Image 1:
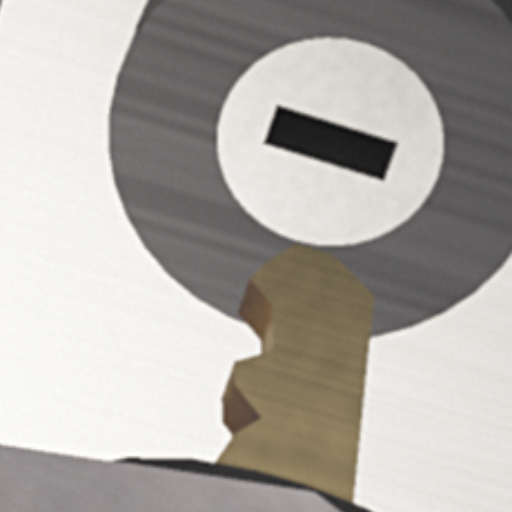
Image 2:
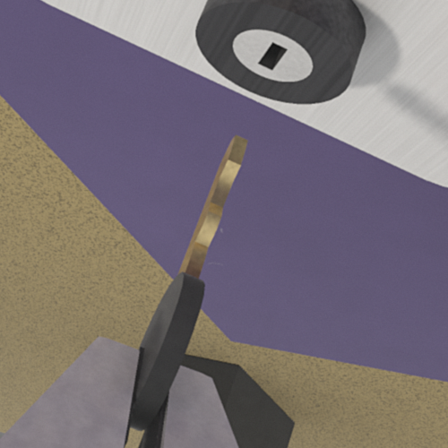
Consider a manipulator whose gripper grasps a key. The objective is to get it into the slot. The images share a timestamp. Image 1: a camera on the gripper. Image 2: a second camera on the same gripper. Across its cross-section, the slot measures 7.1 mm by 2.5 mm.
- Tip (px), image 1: (308, 266)
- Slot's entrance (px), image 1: (330, 142)
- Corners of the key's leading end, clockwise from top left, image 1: (295, 243), (333, 255), (321, 288), (283, 277)
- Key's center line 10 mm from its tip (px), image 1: (293, 362)
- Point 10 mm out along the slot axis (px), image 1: (318, 219)
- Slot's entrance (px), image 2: (272, 56)
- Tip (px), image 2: (239, 140)
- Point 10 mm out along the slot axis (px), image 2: (251, 110)
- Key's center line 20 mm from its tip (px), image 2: (192, 264)
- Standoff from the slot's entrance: 1.53 cm
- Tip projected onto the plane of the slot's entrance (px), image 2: (272, 55)
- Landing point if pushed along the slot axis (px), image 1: (328, 144)

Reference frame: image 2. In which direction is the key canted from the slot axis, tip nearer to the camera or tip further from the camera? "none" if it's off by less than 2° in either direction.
none
